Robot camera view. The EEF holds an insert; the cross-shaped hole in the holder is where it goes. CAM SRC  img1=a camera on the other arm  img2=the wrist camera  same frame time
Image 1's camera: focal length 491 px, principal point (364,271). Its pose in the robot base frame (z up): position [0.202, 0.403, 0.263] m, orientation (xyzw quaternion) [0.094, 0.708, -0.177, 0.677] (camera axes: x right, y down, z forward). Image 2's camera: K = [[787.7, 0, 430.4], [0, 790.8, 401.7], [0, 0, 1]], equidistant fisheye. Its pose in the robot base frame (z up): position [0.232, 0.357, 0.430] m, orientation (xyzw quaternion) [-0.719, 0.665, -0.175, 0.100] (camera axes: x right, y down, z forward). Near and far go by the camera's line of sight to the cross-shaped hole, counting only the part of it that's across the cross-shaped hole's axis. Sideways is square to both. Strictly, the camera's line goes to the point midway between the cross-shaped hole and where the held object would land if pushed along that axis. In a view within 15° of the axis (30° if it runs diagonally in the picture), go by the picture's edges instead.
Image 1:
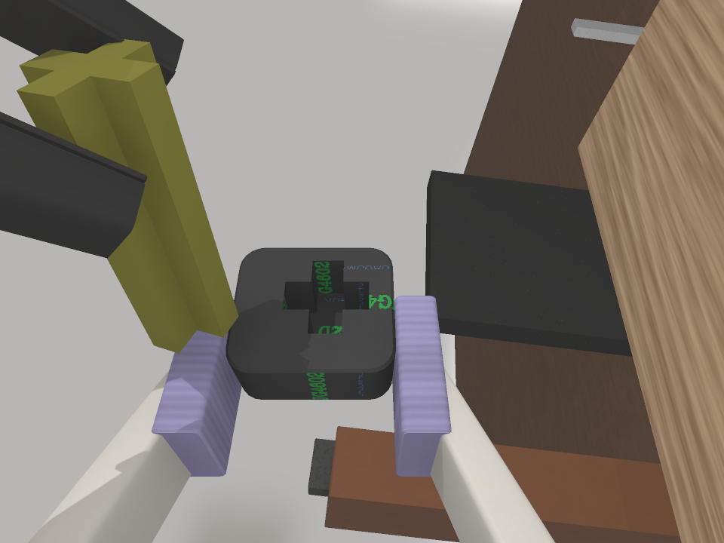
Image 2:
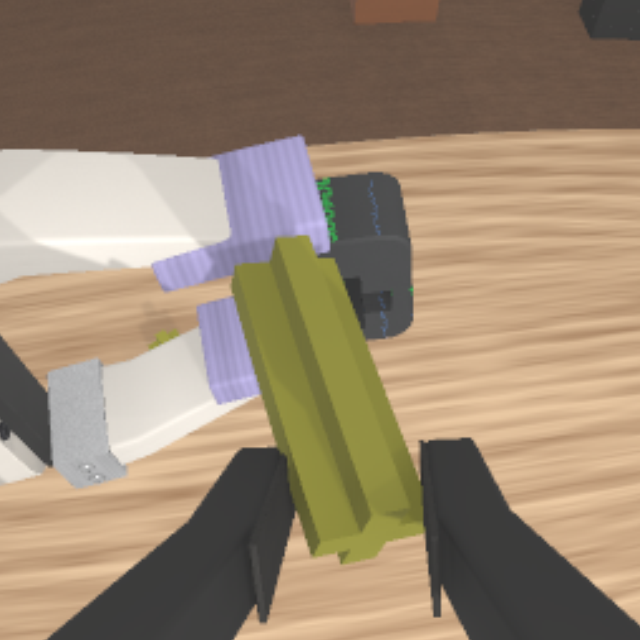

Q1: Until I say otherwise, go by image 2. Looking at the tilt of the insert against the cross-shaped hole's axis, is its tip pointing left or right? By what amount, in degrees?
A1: 11° left
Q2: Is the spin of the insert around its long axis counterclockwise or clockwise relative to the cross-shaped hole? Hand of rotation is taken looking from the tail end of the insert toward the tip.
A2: Clockwise
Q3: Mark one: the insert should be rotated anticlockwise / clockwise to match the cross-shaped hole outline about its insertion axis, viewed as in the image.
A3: anticlockwise
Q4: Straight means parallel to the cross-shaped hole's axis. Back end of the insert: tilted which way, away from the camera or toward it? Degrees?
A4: Toward the camera, 2°
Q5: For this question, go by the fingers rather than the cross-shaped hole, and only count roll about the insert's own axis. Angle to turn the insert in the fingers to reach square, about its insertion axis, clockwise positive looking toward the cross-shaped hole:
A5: -20°
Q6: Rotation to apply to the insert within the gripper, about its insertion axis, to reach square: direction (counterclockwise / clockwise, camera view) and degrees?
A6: counterclockwise, 20°
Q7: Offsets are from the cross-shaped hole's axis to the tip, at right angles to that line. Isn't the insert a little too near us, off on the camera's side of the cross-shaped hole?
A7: Yes
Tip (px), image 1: (193,315)
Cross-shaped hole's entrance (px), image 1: (326,295)
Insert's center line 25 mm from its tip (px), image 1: (157,231)
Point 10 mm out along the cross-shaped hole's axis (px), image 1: (323,273)
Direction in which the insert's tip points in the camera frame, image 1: [0.03, 0.71, 0.70]
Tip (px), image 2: (282,271)
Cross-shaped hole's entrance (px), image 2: (345,306)
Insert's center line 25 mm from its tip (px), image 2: (317,376)
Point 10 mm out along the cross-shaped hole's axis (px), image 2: (350,343)
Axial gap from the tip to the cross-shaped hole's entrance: 9.5 mm
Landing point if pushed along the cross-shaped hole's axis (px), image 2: (279,234)
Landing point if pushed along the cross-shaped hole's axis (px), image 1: (204,334)
